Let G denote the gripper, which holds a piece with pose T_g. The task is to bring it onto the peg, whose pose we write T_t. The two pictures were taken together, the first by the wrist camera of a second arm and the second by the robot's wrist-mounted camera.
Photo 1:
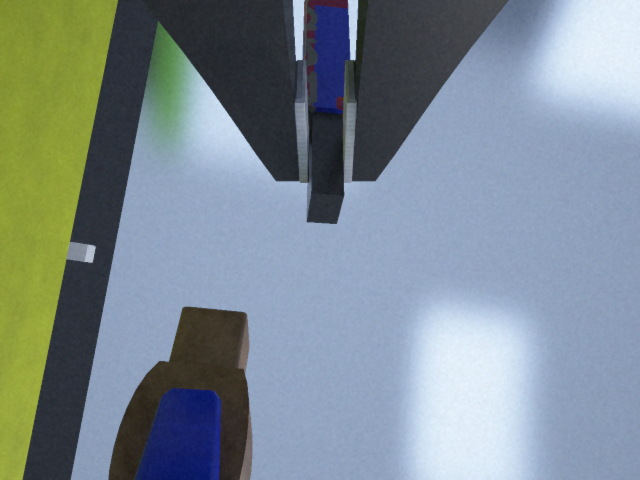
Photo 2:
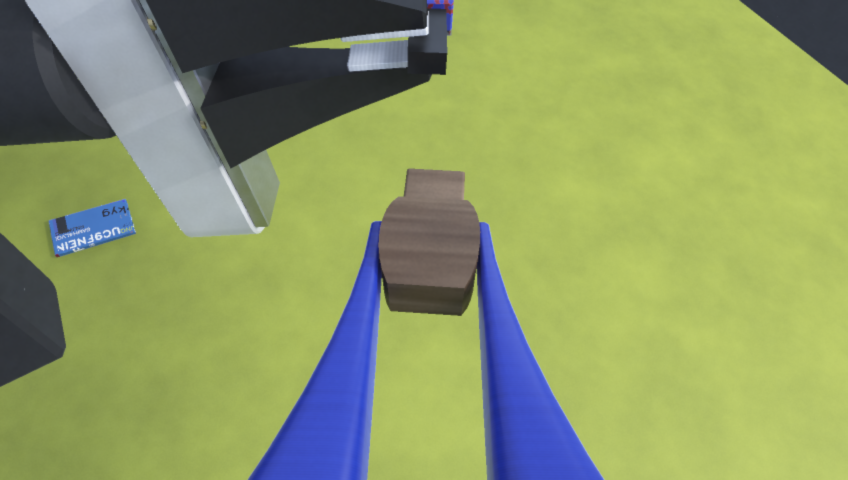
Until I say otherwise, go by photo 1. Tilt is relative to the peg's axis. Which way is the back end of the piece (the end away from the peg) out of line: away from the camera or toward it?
Toward it

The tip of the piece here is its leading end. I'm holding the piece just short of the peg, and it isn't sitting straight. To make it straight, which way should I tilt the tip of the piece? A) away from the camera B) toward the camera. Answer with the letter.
B

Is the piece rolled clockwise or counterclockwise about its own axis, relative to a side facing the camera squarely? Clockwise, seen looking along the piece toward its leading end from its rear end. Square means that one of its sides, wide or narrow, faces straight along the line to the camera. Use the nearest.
counterclockwise

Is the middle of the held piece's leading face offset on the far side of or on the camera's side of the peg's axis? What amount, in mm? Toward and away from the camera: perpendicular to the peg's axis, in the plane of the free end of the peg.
far side, 3.2 mm

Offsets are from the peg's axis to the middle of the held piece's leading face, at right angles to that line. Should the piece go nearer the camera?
Yes

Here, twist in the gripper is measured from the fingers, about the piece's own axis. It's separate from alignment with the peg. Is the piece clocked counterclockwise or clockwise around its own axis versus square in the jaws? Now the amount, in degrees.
0 deg
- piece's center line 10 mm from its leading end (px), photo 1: [208, 377]
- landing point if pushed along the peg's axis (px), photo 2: [435, 121]
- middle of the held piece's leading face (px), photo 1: [218, 327]

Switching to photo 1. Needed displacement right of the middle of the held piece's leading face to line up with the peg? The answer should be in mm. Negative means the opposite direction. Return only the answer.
+20.2

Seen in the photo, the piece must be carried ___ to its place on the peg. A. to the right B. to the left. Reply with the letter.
A
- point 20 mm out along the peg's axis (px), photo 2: [426, 108]
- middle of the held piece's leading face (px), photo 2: [435, 183]
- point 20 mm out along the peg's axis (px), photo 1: [324, 292]
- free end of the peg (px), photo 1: [324, 209]
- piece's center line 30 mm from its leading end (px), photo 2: [427, 275]
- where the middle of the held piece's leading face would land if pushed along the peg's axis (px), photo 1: [231, 212]
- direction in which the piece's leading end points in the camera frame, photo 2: [0.08, -0.82, 0.57]

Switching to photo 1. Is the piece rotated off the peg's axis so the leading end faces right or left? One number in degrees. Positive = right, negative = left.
+4

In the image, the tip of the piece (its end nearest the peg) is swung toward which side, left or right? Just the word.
right
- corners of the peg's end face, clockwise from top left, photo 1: [311, 193], [344, 195], [336, 224], [306, 222]
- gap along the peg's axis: 26.9 mm
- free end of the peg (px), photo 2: [426, 63]
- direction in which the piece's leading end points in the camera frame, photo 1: [0.07, -0.81, 0.58]

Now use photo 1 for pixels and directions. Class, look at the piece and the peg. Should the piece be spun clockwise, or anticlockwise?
clockwise

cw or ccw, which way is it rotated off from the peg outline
ccw
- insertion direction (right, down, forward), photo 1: [0.00, -0.85, 0.52]

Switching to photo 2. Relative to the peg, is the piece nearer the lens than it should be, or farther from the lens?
Farther

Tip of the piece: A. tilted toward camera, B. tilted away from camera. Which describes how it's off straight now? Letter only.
A
